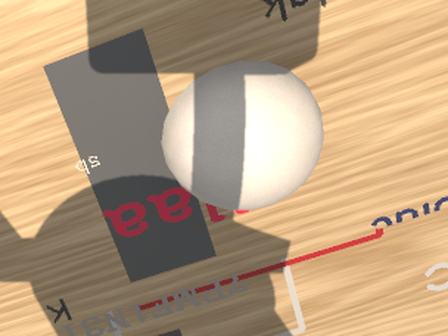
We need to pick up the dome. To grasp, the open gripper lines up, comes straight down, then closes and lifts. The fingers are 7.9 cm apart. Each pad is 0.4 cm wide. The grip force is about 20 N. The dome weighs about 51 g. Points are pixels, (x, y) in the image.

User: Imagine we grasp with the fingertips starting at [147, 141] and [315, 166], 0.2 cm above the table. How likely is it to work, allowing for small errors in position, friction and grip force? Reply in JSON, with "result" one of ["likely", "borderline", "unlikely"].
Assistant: {"result": "likely"}
